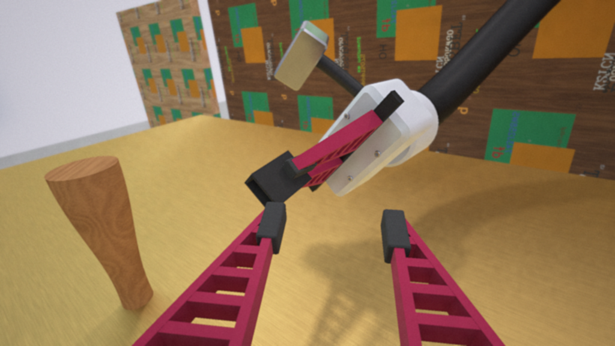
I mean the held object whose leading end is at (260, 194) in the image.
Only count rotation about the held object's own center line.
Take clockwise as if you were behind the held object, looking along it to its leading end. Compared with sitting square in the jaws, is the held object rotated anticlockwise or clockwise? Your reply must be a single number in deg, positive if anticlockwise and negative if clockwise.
+4.4

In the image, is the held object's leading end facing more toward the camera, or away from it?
toward

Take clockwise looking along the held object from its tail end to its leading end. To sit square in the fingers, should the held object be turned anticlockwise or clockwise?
clockwise
